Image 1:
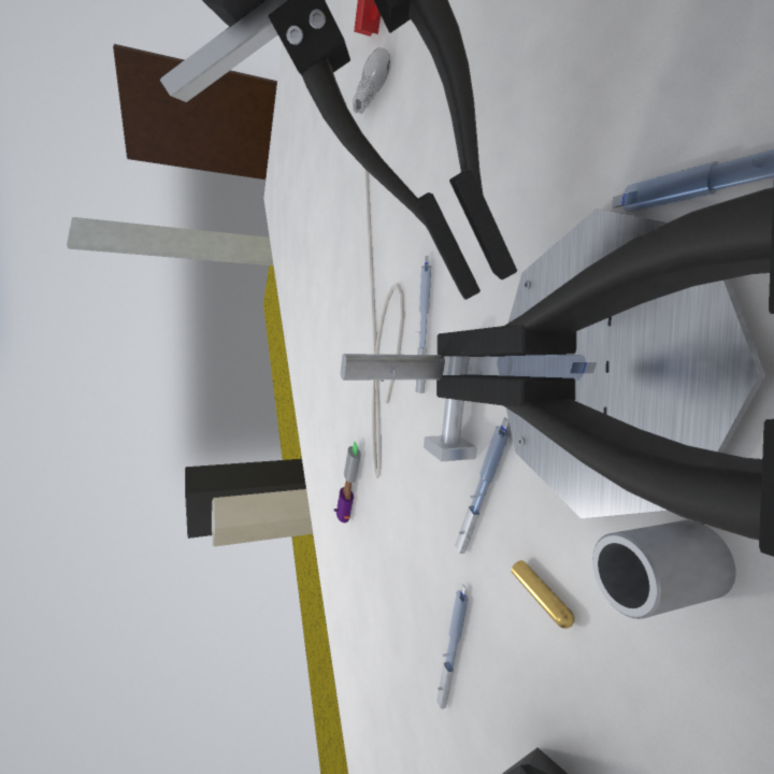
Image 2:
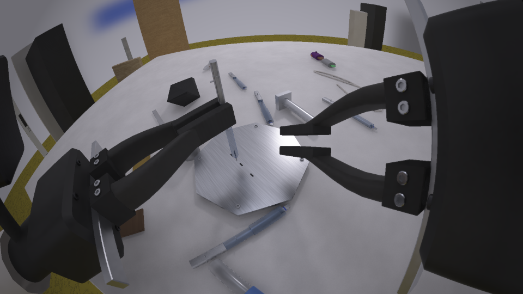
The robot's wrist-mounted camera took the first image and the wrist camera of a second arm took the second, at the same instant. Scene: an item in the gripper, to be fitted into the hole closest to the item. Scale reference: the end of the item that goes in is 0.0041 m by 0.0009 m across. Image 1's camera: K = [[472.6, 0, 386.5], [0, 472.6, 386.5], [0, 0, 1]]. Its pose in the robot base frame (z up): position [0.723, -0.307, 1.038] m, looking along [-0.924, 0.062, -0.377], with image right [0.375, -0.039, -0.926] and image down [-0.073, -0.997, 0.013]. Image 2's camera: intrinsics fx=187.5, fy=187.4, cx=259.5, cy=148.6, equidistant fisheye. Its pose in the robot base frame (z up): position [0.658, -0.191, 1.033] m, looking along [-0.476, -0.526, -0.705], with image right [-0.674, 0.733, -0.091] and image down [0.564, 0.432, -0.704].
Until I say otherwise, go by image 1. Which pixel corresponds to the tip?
(594, 367)
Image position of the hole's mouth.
(607, 366)
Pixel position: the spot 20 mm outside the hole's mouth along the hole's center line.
(564, 366)
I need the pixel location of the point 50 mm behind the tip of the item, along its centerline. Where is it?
(472, 367)
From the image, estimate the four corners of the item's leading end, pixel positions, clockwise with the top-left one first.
(595, 362), (596, 362), (593, 373), (591, 372)
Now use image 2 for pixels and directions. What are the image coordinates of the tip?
(236, 159)
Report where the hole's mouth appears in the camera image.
(241, 164)
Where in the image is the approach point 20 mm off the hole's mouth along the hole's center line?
(237, 149)
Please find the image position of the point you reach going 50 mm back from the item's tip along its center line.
(225, 114)
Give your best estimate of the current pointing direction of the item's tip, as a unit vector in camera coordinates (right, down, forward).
[0.09, 0.71, 0.70]
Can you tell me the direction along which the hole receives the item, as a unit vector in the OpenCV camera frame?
[0.09, 0.70, 0.70]
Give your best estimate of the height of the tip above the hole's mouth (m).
0.0096 m
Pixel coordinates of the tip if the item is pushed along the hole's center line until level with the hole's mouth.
(238, 166)
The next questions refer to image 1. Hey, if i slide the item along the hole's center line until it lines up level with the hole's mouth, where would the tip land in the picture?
(614, 367)
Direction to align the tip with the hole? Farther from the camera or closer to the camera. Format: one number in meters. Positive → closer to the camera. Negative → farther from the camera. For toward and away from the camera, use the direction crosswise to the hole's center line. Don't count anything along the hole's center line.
-0.0032
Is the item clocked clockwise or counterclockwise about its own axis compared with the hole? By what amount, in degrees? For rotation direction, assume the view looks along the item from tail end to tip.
Can't tell exactly from this view: probably between 43 degrees clockwise and 15 degrees clockwise. I'd look again from closer, or from another side.
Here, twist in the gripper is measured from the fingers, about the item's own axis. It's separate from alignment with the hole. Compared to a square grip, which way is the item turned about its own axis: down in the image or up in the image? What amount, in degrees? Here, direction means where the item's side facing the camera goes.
Can't tell exactly from this view: somewhere between 2 degrees down and 30 degrees down. A closer look or another angle would help.
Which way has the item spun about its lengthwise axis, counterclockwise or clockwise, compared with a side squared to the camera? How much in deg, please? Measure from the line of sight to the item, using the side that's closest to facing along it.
Hard to tell from this view: probably between 36 degrees clockwise and 7 degrees clockwise. I'd look again from closer, or from another side.
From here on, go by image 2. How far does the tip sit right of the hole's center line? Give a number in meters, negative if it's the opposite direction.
-0.0031
